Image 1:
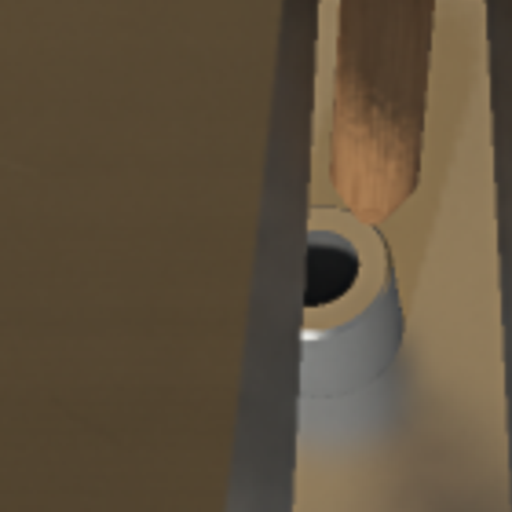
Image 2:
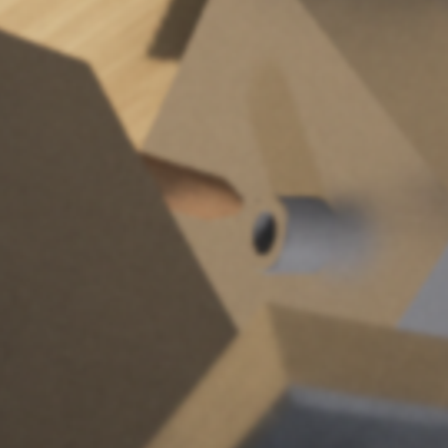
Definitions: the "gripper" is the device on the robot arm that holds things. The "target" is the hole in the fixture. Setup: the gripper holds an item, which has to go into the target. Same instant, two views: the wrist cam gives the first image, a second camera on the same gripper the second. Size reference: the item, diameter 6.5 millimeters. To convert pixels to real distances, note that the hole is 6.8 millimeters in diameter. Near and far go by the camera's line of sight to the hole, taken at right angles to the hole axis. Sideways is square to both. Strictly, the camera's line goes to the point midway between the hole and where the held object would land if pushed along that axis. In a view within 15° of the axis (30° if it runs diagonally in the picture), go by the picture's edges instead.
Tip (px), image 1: x=371, y=211
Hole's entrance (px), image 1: x=315, y=267
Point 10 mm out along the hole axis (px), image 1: x=296, y=184
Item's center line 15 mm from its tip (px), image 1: x=382, y=59
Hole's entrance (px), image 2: x=264, y=233
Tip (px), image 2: x=238, y=205
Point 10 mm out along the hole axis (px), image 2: x=200, y=230
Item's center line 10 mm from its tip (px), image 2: x=176, y=187
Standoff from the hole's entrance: 6 mm
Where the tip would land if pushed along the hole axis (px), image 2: x=278, y=207
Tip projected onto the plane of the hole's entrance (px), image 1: x=381, y=263
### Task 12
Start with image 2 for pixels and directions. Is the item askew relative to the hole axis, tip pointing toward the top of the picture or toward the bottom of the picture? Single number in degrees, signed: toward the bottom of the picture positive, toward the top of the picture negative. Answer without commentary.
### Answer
+11
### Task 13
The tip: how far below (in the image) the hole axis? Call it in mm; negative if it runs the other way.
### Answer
-4
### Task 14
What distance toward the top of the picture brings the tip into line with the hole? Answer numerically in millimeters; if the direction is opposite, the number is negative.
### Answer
-4
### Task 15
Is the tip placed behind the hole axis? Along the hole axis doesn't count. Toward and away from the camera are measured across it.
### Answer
No
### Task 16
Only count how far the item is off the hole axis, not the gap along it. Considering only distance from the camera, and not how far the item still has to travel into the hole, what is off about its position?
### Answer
It is too close to the camera
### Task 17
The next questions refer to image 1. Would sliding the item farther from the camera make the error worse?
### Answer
No
